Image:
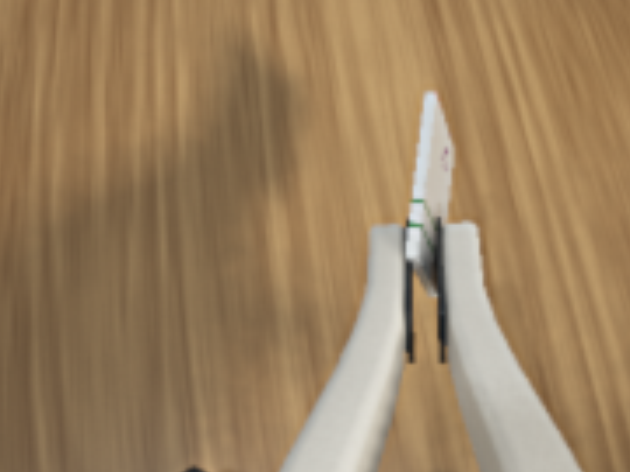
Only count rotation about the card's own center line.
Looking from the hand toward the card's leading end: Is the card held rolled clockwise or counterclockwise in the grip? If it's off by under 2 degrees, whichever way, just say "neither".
Counterclockwise
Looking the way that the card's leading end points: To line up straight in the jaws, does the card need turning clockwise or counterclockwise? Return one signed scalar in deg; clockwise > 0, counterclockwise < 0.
+9
